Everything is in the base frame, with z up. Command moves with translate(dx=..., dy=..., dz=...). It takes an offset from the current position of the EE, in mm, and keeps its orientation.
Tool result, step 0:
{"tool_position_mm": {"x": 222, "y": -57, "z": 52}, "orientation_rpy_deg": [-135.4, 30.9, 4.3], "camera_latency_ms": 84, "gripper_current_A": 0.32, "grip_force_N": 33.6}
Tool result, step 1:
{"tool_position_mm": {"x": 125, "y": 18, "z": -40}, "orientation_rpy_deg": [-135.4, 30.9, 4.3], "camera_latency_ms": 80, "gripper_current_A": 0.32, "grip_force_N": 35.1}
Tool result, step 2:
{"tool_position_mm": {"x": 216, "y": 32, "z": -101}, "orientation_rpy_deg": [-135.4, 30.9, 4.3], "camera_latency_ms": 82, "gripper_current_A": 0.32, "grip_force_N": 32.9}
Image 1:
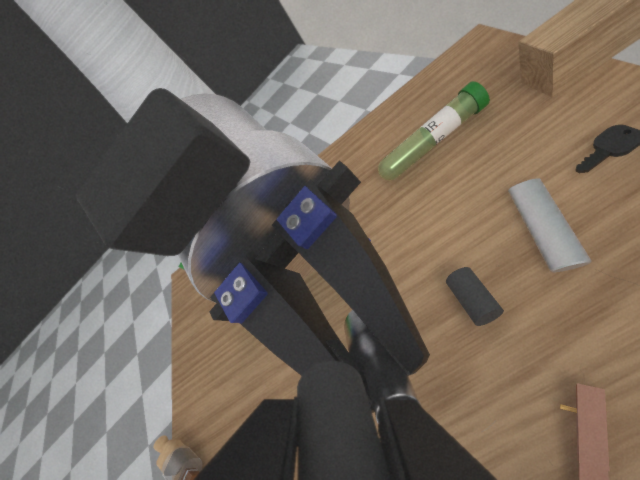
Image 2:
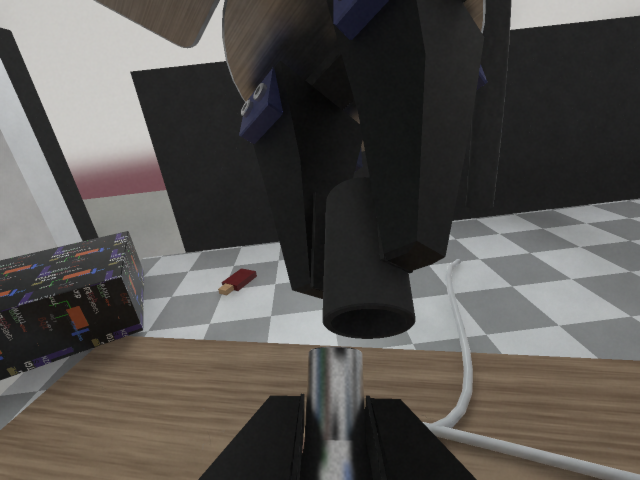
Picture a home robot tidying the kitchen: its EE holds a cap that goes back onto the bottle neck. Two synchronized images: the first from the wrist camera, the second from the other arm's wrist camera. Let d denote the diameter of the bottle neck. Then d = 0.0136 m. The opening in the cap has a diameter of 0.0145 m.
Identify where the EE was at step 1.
{"x": 125, "y": 18, "z": -40}
